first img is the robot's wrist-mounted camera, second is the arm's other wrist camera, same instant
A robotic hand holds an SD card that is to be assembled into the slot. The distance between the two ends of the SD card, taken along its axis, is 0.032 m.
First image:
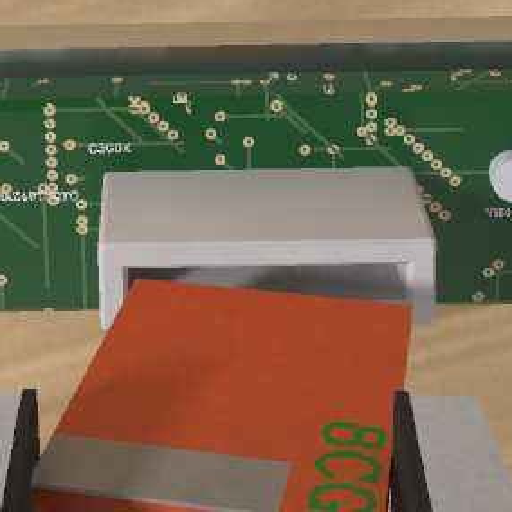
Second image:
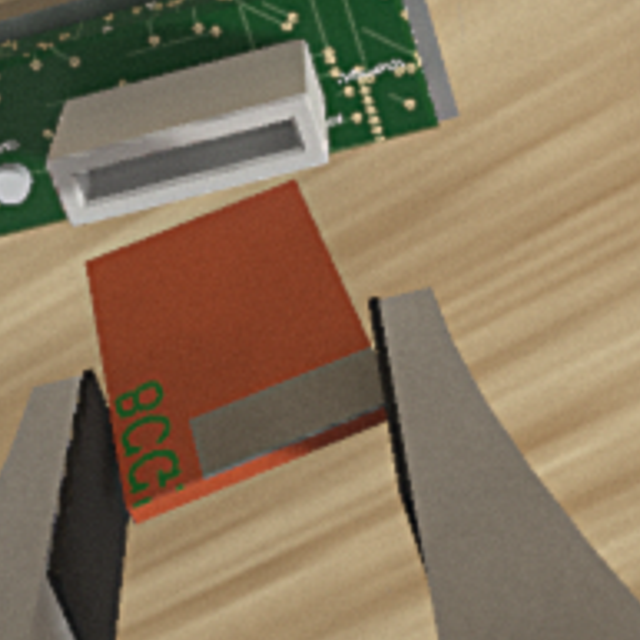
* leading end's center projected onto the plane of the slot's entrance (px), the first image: (265, 255)
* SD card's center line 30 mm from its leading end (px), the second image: (260, 444)
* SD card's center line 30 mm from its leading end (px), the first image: (205, 503)
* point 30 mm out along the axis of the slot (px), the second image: (165, 346)
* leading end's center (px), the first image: (271, 302)
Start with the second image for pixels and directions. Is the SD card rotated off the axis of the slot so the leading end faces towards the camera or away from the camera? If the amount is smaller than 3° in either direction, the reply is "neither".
neither
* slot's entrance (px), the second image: (186, 163)
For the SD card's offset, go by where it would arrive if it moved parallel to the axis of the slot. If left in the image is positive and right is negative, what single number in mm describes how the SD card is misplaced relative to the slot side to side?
-1.5 mm
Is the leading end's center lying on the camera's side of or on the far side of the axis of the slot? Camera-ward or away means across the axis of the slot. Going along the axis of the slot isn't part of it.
far side
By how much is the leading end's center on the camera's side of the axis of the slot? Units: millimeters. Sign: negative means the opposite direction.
-2.9
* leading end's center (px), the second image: (193, 226)
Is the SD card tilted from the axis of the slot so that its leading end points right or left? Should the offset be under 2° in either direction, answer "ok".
left
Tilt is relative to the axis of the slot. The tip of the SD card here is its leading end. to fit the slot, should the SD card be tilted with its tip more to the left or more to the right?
right
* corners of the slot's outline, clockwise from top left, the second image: (73, 176), (291, 120), (300, 149), (84, 204)
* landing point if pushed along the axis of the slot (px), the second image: (196, 187)
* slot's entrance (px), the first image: (267, 287)
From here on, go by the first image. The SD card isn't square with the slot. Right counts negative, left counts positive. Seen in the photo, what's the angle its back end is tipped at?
12°
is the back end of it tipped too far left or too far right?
left
